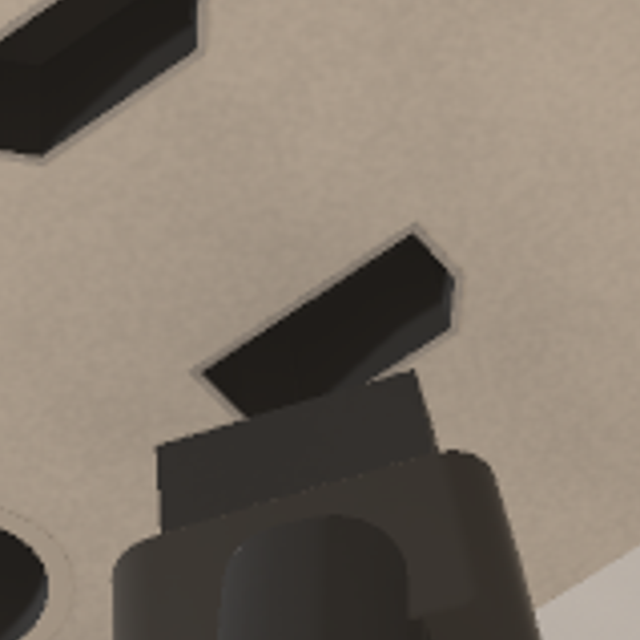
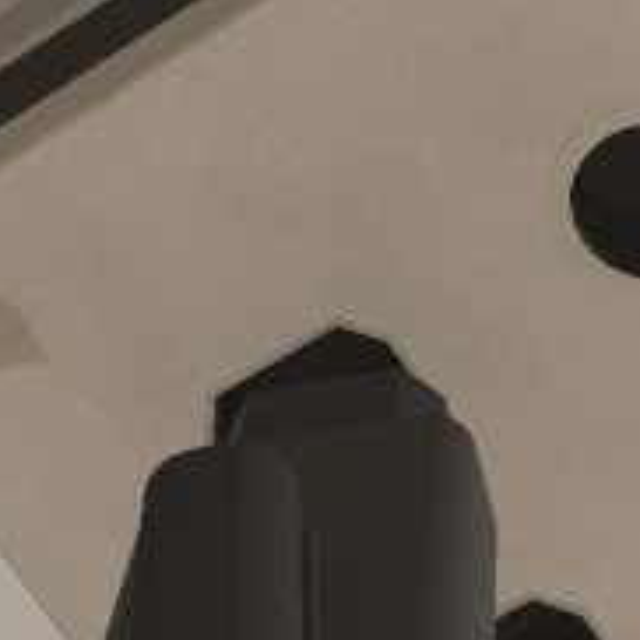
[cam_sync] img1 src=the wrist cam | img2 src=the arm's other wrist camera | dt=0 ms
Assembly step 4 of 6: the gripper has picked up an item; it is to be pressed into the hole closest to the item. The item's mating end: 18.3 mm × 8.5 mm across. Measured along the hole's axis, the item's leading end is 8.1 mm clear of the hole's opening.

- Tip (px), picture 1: (301, 452)
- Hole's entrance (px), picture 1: (341, 340)
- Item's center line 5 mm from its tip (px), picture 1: (308, 500)
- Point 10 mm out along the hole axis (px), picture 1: (359, 434)
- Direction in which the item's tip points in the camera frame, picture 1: [-0.12, -0.40, 0.91]
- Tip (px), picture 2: (338, 422)
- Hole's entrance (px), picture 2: (304, 400)
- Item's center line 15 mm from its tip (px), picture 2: (320, 532)
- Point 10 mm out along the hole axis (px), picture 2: (289, 460)
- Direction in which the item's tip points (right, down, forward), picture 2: [0.12, -0.29, 0.95]
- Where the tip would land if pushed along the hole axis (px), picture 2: (348, 375)
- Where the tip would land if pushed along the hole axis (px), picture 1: (289, 374)
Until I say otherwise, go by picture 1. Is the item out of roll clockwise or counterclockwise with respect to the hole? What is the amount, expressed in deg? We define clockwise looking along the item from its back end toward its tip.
Clockwise, 20.4 degrees
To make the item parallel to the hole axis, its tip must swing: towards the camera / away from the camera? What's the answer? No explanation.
Towards
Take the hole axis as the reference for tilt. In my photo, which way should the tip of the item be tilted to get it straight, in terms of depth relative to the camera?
Toward the camera
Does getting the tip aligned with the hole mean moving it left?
No
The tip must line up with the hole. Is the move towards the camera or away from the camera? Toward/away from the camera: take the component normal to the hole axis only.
Towards
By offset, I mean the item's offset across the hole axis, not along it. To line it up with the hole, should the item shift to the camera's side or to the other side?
the camera's side
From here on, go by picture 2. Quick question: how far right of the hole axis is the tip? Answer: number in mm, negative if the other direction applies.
3
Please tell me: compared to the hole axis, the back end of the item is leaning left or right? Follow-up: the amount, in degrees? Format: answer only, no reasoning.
Right, 1.4 degrees
